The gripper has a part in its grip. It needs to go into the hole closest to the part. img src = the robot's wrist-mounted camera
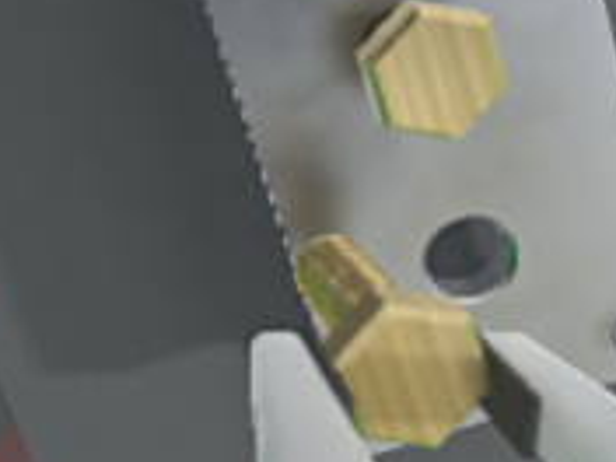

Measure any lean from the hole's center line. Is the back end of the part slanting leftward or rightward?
It slants rightward.

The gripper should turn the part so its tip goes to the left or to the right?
So the tip goes to the right.

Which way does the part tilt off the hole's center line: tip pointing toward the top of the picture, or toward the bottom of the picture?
Down

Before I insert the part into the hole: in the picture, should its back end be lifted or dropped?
Dropped

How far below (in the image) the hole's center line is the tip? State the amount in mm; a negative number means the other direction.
-1.5

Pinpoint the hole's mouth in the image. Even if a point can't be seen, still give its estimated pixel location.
(469, 260)

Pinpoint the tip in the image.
(329, 268)

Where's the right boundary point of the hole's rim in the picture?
(512, 261)

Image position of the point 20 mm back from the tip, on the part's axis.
(378, 333)

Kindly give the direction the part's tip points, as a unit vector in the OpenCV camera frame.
[0.00, -0.29, 0.96]

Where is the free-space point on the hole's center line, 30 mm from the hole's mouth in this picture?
(555, 368)

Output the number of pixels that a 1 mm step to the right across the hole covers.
9.0

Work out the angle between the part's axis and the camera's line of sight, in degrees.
22

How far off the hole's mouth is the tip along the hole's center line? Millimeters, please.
7.8 mm

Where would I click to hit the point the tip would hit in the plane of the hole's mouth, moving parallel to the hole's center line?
(318, 245)

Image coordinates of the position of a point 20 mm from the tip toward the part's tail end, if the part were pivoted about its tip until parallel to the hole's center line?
(364, 339)
